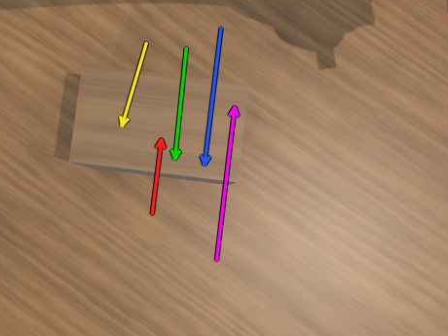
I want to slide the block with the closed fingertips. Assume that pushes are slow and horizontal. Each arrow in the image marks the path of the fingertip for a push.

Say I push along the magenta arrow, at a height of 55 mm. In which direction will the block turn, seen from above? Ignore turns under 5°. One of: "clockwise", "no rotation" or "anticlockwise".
anticlockwise
